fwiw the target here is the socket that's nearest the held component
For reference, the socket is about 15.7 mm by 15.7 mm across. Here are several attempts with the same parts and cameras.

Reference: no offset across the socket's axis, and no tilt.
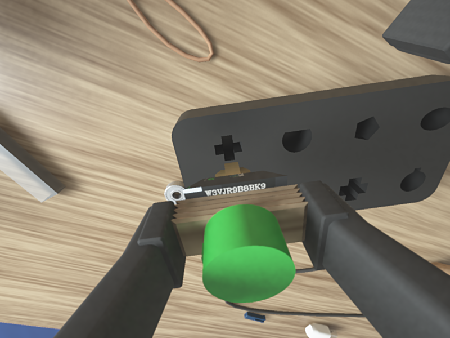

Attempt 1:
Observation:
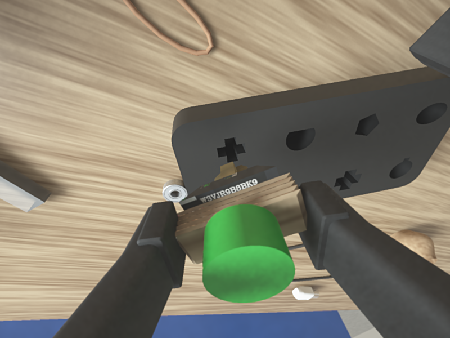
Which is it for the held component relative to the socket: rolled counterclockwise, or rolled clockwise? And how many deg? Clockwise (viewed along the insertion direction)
counterclockwise, 15°
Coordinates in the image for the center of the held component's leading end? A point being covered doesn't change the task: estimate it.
x=232, y=172
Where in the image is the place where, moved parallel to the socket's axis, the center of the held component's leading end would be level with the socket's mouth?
x=224, y=147
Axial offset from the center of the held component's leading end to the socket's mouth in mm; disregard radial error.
22 mm

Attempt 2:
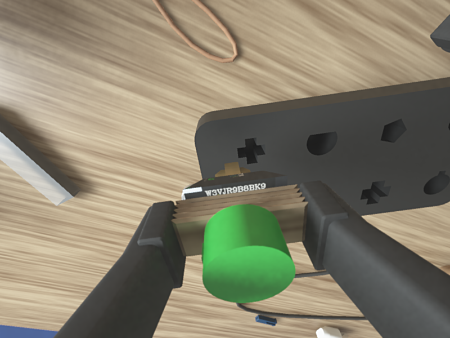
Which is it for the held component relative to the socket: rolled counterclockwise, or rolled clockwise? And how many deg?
0°
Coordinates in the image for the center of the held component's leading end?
x=232, y=172
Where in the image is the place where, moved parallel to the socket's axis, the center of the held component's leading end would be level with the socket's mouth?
x=228, y=151
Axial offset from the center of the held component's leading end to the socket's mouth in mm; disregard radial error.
23 mm
